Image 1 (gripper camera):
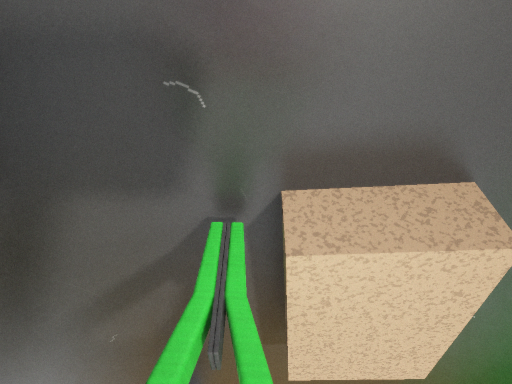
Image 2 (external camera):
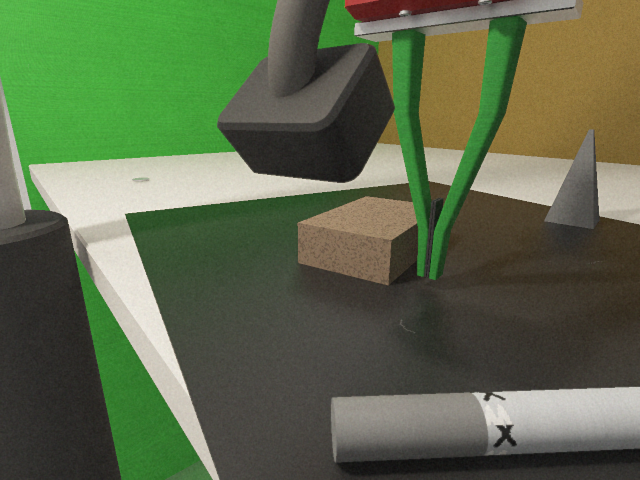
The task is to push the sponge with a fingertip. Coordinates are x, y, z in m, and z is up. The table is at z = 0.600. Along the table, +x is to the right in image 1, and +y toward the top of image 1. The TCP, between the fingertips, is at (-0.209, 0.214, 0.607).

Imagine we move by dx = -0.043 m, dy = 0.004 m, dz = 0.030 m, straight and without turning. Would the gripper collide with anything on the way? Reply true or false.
false
